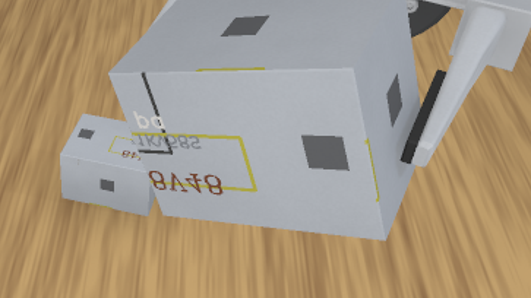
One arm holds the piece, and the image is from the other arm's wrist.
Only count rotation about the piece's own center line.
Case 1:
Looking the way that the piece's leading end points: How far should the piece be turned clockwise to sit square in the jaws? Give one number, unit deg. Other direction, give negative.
-21
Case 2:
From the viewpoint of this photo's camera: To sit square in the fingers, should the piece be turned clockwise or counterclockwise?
Clockwise
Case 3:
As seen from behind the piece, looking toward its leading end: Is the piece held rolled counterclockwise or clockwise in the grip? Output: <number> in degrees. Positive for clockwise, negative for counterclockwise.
21
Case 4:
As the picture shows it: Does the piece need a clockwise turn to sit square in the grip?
Yes
